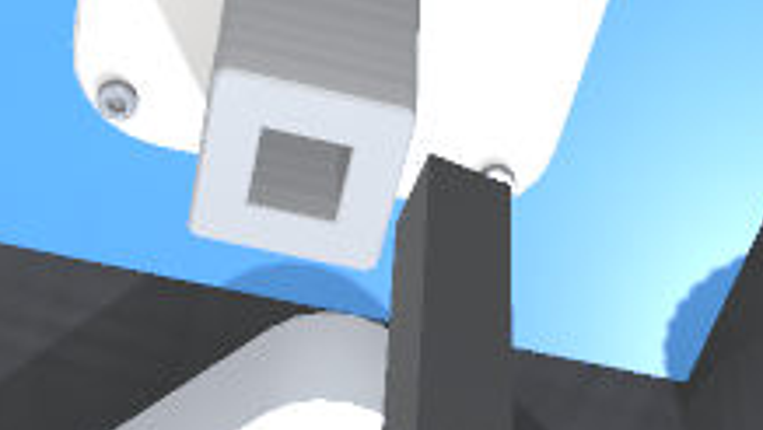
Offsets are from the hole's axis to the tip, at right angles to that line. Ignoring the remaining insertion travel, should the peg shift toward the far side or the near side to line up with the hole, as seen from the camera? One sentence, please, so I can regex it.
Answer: It should shift toward the far side.
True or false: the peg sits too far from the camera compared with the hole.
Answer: False
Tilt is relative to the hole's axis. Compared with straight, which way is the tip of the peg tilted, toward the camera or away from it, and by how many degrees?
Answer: Away from the camera, 3°
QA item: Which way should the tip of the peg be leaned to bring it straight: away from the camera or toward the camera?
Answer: The tip should be leaned 3° toward the camera.
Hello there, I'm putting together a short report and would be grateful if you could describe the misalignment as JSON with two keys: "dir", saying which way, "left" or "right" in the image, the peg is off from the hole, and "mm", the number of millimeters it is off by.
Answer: {"dir": "right", "mm": 15.0}
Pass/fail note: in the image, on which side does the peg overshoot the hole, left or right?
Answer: Right
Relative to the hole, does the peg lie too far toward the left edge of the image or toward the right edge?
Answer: It lies too far toward the right edge.
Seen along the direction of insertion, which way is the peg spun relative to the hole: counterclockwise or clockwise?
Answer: It's spun clockwise.
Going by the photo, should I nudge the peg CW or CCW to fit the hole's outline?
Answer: Nudge it 9° CCW.
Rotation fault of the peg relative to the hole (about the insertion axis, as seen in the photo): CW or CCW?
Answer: CW
